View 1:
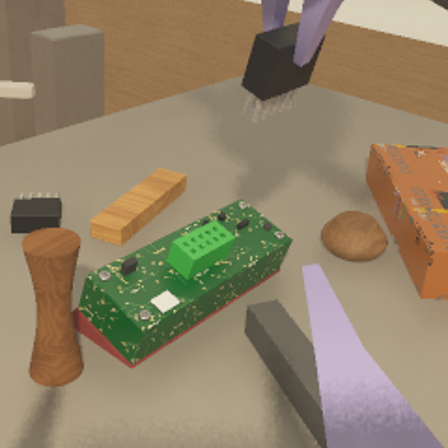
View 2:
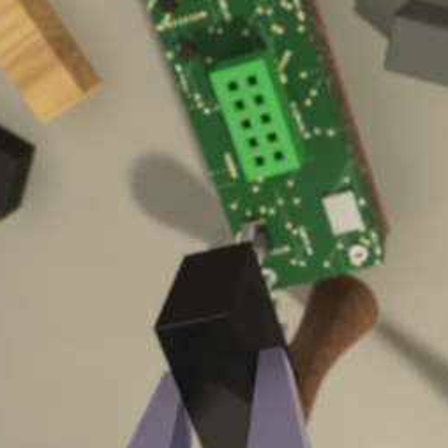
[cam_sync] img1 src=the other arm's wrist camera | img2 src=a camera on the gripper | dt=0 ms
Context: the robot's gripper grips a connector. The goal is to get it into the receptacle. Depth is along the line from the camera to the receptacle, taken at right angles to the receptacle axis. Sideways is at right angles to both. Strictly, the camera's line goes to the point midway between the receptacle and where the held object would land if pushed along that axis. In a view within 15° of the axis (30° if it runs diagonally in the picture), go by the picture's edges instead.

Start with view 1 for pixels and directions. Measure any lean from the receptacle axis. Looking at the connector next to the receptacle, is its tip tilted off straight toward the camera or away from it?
Its tip is tilted off away from the camera.
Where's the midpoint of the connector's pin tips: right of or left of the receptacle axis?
right
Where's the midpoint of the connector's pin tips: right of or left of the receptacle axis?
right
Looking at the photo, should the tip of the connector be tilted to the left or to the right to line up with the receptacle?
To the left.
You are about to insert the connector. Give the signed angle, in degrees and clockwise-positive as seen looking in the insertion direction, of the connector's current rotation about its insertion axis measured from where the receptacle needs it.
+2°
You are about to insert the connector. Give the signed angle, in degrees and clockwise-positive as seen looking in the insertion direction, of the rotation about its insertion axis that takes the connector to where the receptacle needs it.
-2°
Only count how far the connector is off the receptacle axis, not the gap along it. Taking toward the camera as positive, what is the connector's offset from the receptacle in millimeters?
12 mm
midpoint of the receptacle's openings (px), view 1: (205, 239)
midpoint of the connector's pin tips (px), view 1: (266, 110)
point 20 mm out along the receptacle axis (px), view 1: (217, 207)
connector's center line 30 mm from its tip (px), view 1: (289, 42)
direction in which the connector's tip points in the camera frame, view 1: [-0.23, 0.76, 0.61]
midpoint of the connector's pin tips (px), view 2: (253, 280)
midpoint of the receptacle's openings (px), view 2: (255, 121)
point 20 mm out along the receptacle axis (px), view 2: (241, 146)
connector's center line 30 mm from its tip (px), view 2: (224, 384)
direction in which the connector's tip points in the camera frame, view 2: [0.06, -0.40, 0.92]
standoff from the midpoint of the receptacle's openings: 81 mm
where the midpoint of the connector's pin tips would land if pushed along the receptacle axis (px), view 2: (304, 138)
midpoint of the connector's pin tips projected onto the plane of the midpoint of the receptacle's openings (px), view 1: (209, 259)
